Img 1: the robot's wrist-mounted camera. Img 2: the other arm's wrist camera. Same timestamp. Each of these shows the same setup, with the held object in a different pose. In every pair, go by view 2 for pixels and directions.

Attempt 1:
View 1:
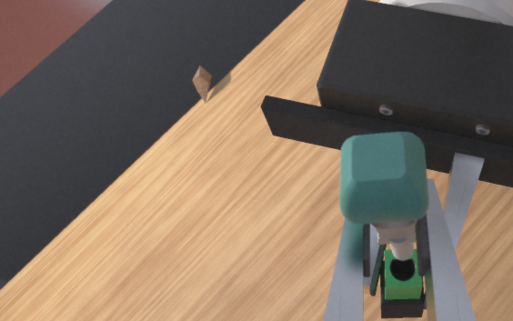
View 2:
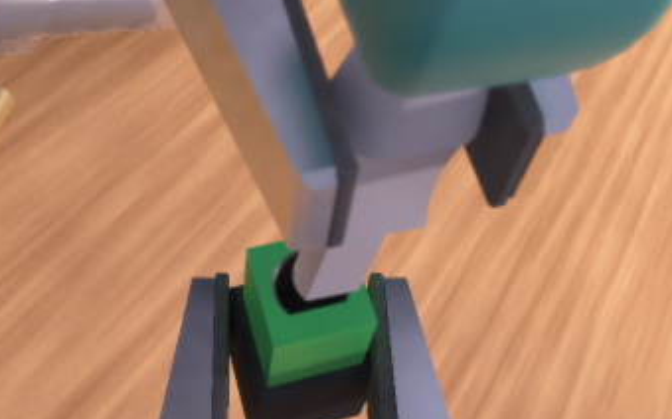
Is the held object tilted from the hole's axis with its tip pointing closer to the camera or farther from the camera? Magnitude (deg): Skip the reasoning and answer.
closer, 5°

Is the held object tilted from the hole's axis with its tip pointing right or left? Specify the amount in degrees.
left, 5°

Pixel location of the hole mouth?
(310, 284)

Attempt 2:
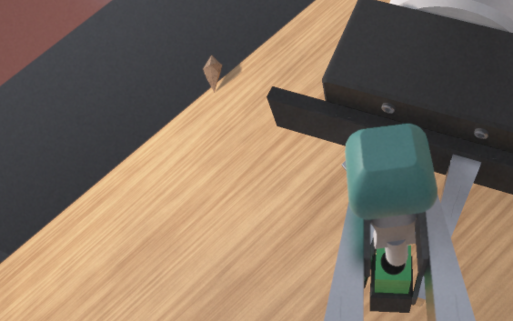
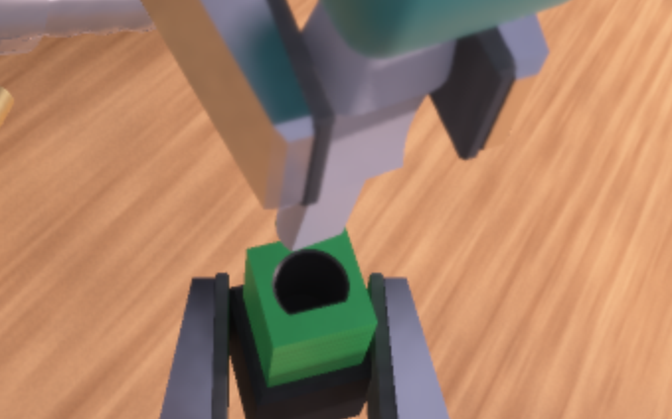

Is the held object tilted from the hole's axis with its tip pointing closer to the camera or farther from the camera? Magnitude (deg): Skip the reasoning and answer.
closer, 1°

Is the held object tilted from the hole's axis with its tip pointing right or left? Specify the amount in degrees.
left, 4°

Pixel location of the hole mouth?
(310, 284)

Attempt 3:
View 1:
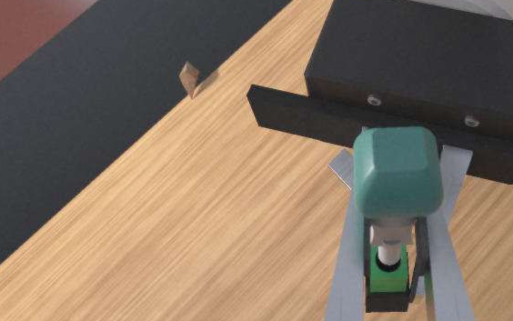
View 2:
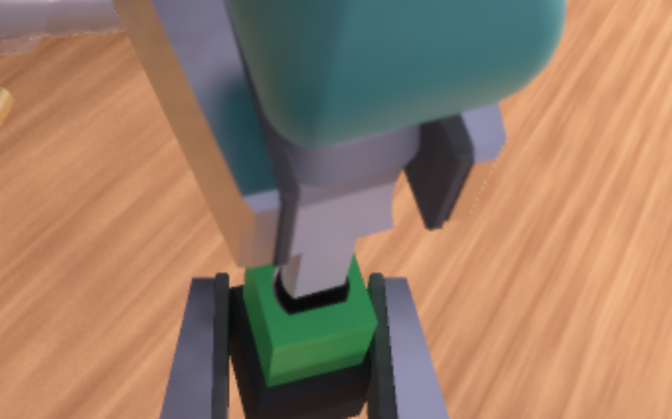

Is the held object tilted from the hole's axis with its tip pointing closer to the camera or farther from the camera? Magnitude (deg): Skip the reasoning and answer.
0°

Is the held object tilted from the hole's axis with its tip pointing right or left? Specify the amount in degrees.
0°

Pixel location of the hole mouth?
(310, 284)

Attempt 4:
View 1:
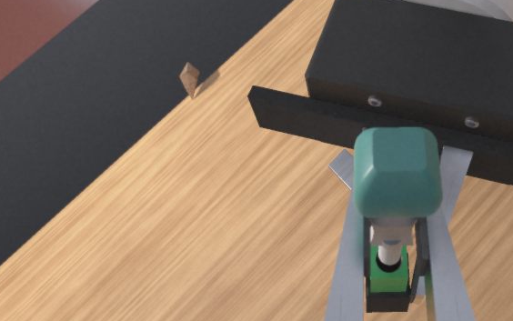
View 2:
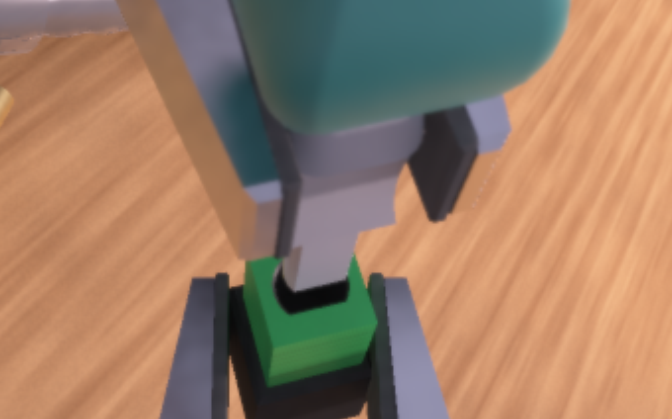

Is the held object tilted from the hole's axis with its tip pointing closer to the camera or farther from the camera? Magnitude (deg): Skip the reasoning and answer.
0°

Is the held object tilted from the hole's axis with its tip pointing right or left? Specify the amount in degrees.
0°

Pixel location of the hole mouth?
(310, 284)
